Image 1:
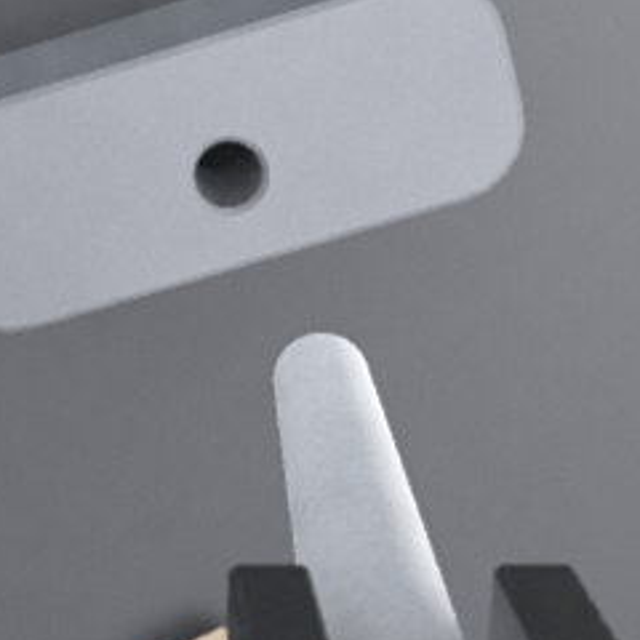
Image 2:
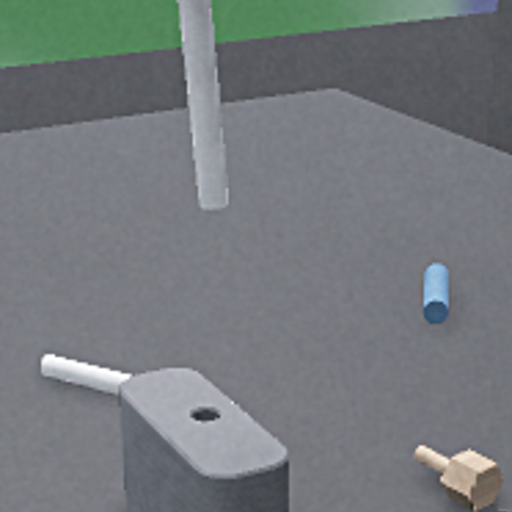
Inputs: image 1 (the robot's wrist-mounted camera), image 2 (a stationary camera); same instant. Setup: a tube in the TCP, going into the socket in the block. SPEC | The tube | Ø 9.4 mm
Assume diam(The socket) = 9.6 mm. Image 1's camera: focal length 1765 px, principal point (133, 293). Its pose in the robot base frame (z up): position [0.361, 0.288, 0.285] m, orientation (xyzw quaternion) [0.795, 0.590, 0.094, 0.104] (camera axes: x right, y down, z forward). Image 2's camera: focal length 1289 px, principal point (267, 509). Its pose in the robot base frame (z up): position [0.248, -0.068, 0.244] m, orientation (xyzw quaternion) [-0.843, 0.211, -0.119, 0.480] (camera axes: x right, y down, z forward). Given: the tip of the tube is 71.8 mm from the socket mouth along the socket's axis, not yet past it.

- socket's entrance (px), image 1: (228, 175)
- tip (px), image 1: (320, 379)
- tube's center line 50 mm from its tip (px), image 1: (360, 547)
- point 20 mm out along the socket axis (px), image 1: (241, 209)
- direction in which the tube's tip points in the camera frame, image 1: [0.05, -0.19, 0.98]
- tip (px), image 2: (214, 203)
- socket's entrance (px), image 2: (205, 414)
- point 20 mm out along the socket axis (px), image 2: (204, 360)
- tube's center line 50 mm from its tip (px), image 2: (198, 42)
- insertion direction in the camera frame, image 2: [0.00, 0.86, 0.51]
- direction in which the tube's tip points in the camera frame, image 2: [0.07, 0.81, 0.58]
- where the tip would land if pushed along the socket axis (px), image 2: (219, 408)
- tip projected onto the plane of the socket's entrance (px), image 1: (254, 212)
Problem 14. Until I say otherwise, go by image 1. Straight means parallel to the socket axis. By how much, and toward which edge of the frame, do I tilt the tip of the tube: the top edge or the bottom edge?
5° toward the top edge
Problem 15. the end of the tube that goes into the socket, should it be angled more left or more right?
left
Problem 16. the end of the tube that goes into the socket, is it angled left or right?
right
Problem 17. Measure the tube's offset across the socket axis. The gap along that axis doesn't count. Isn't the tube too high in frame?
No
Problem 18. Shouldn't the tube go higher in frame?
Yes
